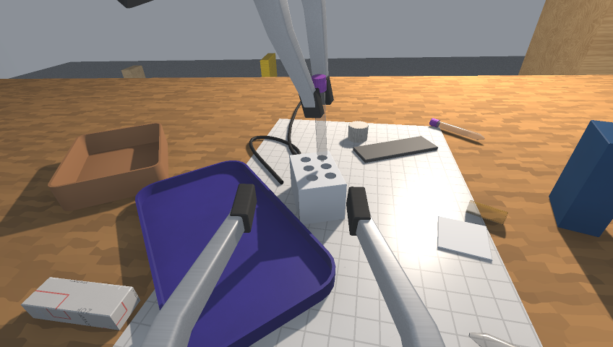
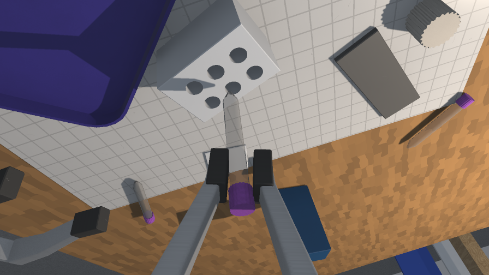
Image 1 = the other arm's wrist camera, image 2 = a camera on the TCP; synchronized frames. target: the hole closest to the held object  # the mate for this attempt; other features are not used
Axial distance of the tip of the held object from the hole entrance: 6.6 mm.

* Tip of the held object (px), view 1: (322, 161)
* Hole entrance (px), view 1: (326, 166)
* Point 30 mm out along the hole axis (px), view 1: (326, 138)
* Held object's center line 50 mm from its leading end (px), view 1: (320, 113)
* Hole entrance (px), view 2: (232, 88)
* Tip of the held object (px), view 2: (229, 92)
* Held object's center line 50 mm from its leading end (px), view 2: (236, 154)
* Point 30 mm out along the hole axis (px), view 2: (241, 121)
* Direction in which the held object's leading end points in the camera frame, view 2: [-0.10, -0.75, 0.65]
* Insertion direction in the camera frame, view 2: [-0.19, -0.74, 0.64]
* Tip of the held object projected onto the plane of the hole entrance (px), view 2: (227, 85)
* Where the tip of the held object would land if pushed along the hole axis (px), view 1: (322, 167)
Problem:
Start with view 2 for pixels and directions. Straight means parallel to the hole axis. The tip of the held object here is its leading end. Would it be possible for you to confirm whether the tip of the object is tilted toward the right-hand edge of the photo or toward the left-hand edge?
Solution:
It is tilted toward the right-hand edge.
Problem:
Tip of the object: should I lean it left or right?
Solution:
Left.
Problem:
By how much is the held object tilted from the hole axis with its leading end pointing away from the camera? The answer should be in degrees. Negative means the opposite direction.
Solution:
1.3
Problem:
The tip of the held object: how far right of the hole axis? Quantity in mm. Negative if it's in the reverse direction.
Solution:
-2.7
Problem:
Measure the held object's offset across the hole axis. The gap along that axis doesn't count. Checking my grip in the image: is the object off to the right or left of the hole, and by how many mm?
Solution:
Left, 2.7 mm
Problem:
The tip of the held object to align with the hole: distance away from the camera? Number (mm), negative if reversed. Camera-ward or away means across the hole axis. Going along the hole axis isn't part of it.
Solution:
3.1
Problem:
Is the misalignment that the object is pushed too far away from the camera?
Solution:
No
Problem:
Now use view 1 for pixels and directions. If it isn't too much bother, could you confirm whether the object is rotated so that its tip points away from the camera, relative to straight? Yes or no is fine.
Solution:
Yes
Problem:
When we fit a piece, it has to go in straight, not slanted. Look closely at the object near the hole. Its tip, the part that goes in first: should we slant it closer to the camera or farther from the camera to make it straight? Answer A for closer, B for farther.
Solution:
A
